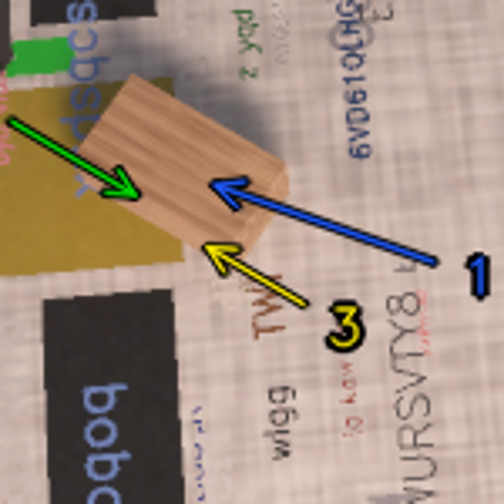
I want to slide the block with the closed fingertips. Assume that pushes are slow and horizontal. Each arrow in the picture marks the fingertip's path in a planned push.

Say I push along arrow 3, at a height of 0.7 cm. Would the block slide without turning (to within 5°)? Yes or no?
No

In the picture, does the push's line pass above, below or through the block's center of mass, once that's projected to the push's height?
Below it

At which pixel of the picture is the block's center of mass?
(183, 173)

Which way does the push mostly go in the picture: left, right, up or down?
left

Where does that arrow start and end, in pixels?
From (304, 304) to (207, 247)
